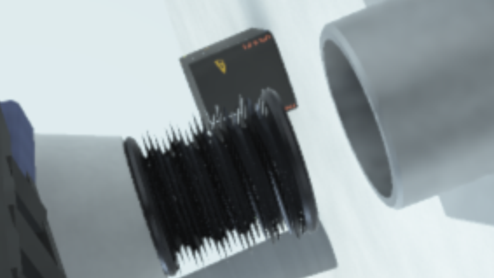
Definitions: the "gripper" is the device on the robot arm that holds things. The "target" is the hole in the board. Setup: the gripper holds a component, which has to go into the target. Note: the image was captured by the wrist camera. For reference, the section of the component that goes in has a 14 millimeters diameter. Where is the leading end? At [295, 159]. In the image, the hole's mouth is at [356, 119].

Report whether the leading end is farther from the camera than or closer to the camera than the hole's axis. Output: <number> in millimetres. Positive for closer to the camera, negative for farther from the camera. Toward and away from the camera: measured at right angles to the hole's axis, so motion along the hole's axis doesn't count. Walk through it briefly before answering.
Leading end at [295, 159], hole at [356, 119]
Gap along the axis ≈ 6.3 mm
Pushed straight in, it lands at [364, 132]
Its miss has a component of 2.8 px closer to the camera
Scale that way ≈ 2.22 px/mm
Offset = 2.8 / 2.22 = 1.3 mm
=> 1.3

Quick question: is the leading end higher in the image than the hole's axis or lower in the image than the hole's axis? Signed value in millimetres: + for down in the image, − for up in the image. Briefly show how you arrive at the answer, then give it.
Leading end at [295, 159], hole at [356, 119]
Gap along the axis ≈ 6.3 mm
Pushed straight in, it lands at [364, 132]
Its miss has a component of 14.8 px down in the image
Scale that way ≈ 11.29 px/mm
Offset = 14.8 / 11.29 = 1.3 mm
=> 1.3

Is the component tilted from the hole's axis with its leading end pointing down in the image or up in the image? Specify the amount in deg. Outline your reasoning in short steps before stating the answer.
Leading end at [295, 159]
20 mm back along its center line: [82, 229]
If it were straight, that would be at [86, 240]
The difference has a component of 12.3 px up in the image
At about 10.81 px/mm, that's 12.3 / 10.81 = 1.1 mm
Its tail end leans asin(1.1 / 20) = 3° that way, so its leading end points down in the image
=> 3° down

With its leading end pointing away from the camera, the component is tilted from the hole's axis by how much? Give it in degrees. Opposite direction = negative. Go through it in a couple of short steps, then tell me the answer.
Leading end at [295, 159]
20 mm back along its center line: [82, 229]
If it were straight, that would be at [86, 240]
The difference has a component of 0.2 px farther from the camera
At about 1.08 px/mm, that's 0.2 / 1.08 = 0.2 mm
Its tail end leans asin(0.2 / 20) = 1° that way, so its leading end points closer to the camera
=> -1

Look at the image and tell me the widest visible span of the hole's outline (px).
170

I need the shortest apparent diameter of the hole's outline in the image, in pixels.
33

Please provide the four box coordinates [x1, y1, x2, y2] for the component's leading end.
[271, 87, 320, 230]

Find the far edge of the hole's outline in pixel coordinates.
[342, 125]

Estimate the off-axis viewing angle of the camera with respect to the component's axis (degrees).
84
